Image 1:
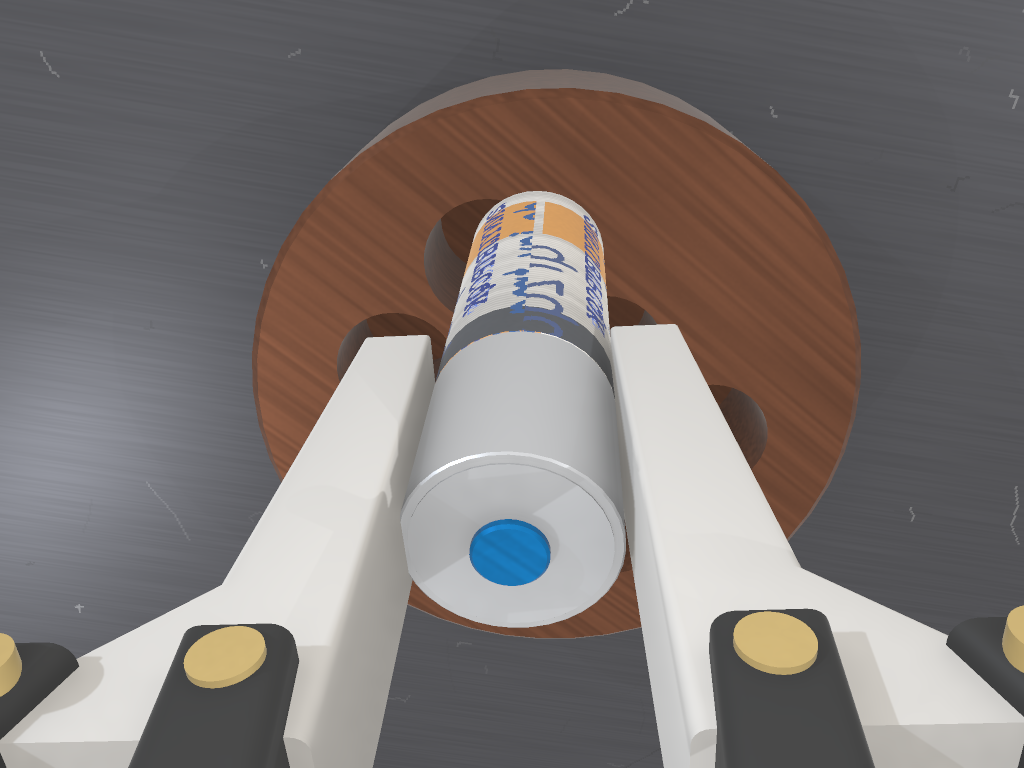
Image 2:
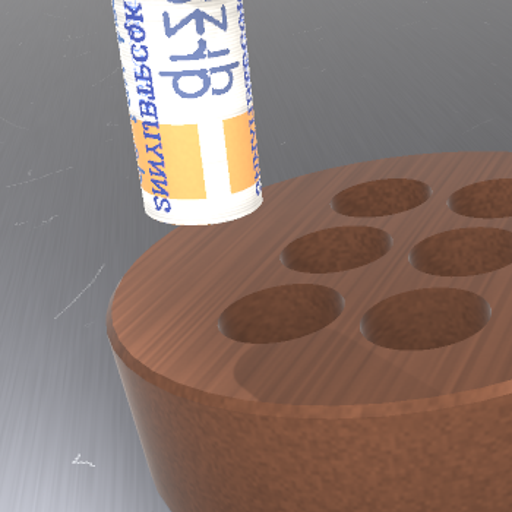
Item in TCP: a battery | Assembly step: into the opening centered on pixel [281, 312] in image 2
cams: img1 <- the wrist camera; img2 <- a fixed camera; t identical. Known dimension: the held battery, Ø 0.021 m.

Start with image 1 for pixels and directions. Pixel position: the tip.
(537, 253)
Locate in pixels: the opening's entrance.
(488, 263)
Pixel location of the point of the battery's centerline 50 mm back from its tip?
(521, 426)
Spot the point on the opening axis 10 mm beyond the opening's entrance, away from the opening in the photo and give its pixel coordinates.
(485, 280)
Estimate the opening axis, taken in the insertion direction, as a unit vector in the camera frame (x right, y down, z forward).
[0.03, -0.43, 0.90]
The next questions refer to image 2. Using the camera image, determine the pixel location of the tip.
(204, 205)
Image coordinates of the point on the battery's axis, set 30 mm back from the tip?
(182, 38)
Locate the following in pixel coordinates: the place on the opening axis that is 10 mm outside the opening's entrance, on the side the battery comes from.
(271, 264)
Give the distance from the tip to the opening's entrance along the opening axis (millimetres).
20.7 mm
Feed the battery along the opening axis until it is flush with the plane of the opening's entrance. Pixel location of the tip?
(228, 305)
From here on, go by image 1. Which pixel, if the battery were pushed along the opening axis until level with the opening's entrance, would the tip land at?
(537, 220)
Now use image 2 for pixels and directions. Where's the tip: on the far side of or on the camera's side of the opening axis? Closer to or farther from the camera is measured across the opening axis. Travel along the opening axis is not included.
Far side
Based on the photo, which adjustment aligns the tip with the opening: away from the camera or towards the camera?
Towards
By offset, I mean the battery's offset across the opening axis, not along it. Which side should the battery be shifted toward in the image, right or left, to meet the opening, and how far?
Right, 9.3 mm
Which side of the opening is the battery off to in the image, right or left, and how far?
Left, 9.3 mm
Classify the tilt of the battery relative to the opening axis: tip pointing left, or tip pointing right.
Left
